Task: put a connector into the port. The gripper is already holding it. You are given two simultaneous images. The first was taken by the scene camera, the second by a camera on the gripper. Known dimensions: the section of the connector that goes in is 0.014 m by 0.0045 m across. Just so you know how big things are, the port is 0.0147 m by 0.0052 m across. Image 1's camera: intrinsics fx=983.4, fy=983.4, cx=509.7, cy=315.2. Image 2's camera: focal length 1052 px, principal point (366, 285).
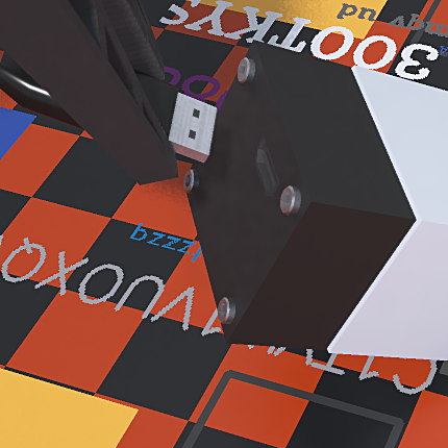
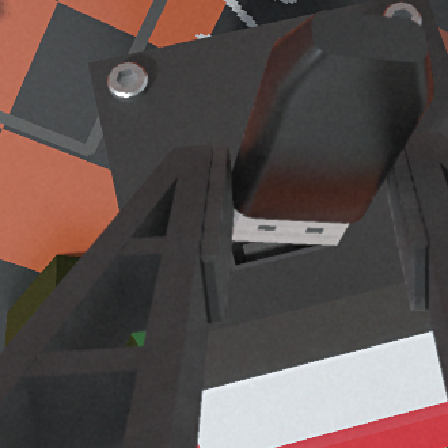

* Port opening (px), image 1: (265, 168)
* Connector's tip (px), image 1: (210, 137)
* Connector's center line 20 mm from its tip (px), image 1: (115, 101)
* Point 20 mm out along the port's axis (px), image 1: (180, 152)
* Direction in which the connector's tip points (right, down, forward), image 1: [0.82, 0.29, 0.49]
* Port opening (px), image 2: (280, 237)
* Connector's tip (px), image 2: (283, 228)
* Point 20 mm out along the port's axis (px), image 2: (272, 174)
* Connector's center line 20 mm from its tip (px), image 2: (318, 150)
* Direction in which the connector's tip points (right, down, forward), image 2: [-0.27, 0.40, 0.88]
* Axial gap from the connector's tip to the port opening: 15.4 mm
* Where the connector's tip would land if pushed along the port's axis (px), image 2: (288, 272)
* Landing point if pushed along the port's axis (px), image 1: (276, 151)
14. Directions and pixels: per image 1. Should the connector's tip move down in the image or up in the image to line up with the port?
Down
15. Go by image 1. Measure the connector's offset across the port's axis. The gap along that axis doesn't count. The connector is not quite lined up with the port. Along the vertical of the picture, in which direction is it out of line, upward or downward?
Upward
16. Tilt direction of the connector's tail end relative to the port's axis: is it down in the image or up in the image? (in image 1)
Up
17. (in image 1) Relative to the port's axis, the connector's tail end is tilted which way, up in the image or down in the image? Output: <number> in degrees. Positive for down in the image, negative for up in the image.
-10
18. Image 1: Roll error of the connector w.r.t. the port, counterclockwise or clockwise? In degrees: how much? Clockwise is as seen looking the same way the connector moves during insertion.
Clockwise, 11°
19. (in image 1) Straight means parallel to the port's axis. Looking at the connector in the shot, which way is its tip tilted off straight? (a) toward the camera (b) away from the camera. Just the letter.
a
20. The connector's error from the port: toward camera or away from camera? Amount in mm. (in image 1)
Toward camera, 3.6 mm.
